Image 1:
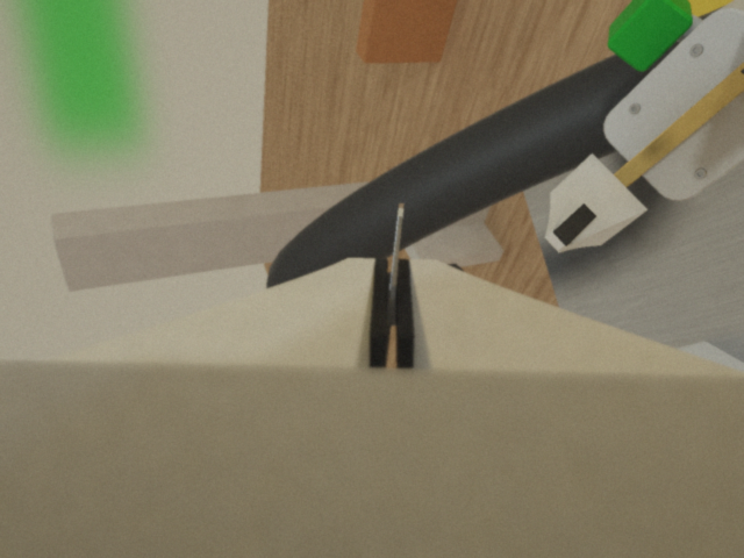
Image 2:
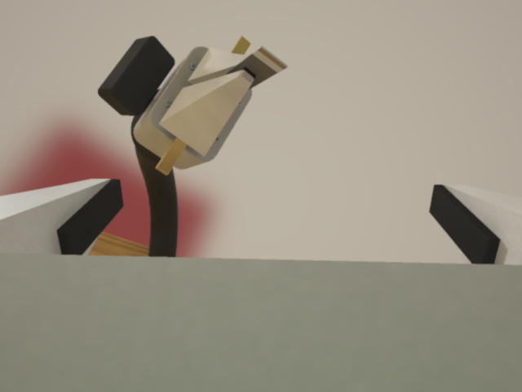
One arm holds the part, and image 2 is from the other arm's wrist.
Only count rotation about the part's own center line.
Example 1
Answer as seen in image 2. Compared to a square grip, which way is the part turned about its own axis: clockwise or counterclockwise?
counterclockwise
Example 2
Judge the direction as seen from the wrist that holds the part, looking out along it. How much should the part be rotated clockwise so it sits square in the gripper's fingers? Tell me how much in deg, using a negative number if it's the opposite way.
-5
